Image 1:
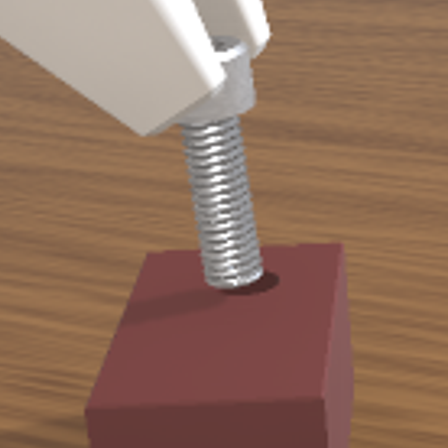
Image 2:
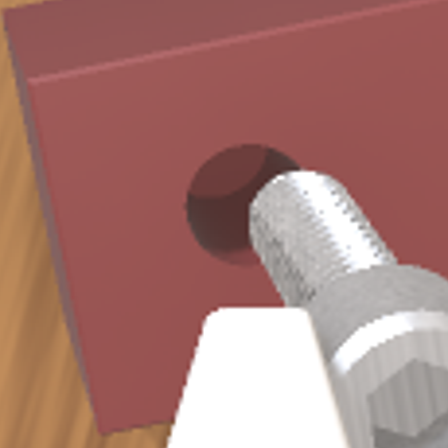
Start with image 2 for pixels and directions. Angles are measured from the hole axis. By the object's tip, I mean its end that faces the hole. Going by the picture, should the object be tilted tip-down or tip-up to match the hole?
tip-down
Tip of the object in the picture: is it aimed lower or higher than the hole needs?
higher
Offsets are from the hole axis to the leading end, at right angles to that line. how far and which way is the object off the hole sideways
3.3 mm right
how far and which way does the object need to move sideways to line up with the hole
3.3 mm left
